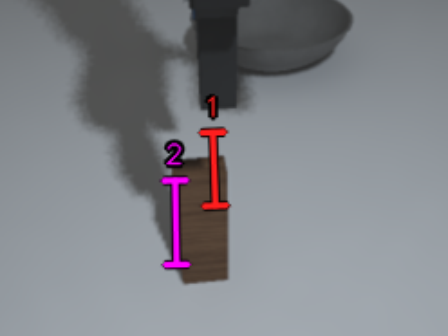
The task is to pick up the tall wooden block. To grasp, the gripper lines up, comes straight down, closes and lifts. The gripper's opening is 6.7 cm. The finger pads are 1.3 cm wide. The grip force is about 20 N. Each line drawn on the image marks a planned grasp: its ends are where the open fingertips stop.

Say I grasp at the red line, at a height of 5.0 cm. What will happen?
A finger hits the tall wooden block on the way in.
